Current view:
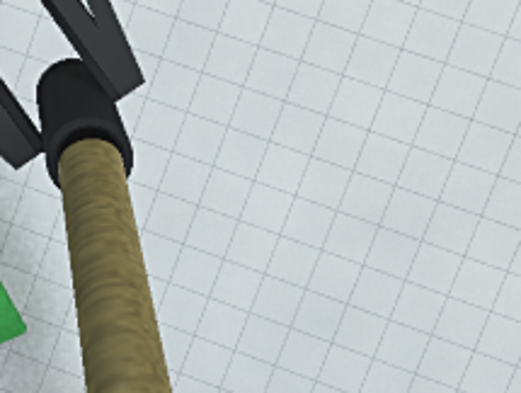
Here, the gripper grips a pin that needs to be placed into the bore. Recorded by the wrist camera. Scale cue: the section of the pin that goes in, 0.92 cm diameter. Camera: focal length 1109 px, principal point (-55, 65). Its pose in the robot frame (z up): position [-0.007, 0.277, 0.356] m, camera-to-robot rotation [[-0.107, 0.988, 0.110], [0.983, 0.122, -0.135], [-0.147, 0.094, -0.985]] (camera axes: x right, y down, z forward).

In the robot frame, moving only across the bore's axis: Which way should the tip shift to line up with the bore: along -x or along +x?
+x
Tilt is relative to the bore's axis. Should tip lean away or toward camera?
away
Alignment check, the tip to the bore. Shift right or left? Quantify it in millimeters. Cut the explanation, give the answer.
Right, 0.1 mm
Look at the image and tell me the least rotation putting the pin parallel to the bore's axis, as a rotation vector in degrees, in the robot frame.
[3, -15, 1]
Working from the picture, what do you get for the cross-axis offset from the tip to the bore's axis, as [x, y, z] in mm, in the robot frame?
[2.4, 1.0, -0.5]
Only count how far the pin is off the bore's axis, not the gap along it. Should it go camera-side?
No.
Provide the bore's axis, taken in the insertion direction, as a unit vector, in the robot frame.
[-0.15, -0.12, -0.98]
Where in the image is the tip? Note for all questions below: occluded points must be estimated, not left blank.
(89, 162)
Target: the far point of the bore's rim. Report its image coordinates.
(97, 188)
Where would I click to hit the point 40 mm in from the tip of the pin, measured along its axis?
(125, 369)
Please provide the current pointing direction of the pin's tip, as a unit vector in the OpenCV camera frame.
[0.02, -0.50, 0.87]
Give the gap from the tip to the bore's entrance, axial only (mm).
8.3 mm
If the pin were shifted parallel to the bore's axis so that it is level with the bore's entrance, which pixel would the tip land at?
(84, 143)
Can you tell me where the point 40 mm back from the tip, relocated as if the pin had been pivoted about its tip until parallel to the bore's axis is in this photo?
(122, 288)
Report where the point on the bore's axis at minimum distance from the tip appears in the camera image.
(94, 178)
